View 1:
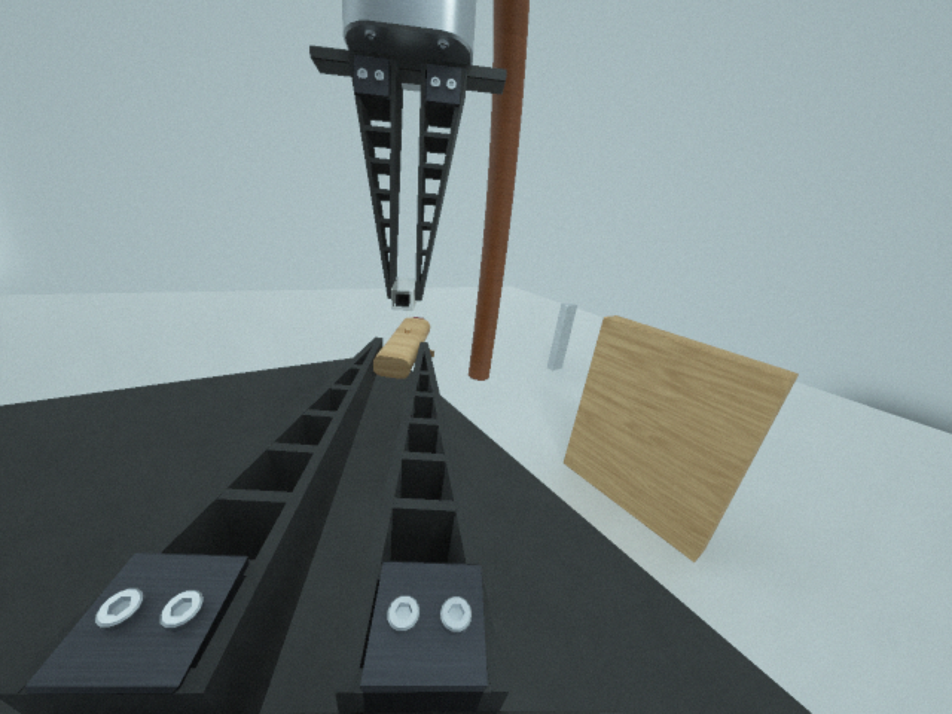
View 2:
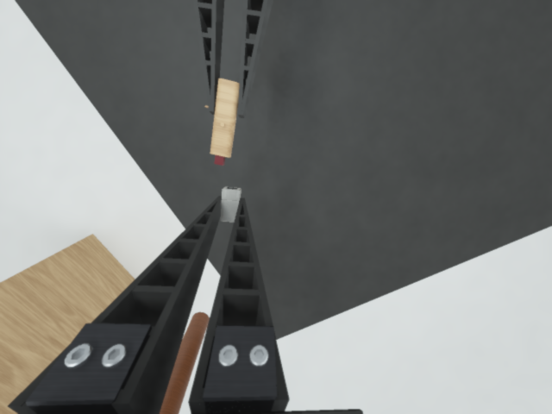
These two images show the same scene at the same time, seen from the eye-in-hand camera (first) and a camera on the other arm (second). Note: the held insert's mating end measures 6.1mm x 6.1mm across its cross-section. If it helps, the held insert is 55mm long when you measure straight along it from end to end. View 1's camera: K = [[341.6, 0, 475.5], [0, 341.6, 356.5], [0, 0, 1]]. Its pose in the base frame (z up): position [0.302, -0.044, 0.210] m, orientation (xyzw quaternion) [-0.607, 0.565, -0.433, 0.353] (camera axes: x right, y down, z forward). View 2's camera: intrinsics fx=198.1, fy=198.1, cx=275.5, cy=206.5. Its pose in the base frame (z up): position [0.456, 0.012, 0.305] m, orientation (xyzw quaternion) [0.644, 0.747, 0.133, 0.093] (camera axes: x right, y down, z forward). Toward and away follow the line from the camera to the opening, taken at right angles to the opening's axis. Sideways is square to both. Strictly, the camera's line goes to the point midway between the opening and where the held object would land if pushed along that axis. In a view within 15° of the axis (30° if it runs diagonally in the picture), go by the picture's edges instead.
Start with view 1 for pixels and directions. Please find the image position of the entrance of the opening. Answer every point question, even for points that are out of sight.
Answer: (402,300)

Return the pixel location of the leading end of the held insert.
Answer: (418,322)

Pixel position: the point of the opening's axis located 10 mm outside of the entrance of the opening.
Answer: (399,306)

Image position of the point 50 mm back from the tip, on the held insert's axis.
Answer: (394,362)

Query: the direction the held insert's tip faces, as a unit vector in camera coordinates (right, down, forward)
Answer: [0.04, -0.41, 0.91]

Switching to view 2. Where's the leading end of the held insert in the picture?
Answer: (219,164)

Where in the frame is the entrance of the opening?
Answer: (232,188)

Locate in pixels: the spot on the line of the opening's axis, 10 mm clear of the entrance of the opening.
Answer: (232,174)

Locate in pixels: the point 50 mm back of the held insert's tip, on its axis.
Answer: (228,90)

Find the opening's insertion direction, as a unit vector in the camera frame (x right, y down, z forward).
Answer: [-0.10, 0.97, 0.21]

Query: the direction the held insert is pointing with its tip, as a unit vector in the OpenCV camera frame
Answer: [-0.20, 0.94, 0.27]

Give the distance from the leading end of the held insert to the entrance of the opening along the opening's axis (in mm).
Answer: 16 mm

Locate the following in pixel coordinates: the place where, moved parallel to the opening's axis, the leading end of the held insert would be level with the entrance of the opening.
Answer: (218,186)

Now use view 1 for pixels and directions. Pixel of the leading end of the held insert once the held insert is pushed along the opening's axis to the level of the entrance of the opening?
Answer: (421,311)

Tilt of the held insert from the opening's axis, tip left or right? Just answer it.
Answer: right

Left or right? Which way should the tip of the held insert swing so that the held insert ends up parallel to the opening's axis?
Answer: left

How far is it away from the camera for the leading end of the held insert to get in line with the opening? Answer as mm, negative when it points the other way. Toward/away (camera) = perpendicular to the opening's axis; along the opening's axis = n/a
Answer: -2

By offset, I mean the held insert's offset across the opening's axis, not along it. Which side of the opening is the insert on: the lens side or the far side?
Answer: the far side

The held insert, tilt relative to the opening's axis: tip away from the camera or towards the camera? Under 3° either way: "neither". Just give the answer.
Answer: neither

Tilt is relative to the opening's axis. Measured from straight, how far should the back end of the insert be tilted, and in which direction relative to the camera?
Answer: 2.3°, away from the camera

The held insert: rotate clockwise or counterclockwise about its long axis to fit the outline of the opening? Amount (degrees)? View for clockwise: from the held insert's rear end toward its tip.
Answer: Unclear from this view: somewhere between 13.0° clockwise and 22.0° counterclockwise. A closer look or another angle would help.

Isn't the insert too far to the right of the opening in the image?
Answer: Yes

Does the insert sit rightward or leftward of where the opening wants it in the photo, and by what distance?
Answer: Rightward, 12 mm

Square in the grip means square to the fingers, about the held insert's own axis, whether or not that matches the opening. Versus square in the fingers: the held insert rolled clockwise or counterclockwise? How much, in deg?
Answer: Can't tell exactly from this view: somewhere between 24.0° clockwise and 11.0° counterclockwise. A closer look or another angle would help.

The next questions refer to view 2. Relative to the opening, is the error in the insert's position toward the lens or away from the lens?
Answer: Away from the lens

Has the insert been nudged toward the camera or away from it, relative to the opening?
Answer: Away from it
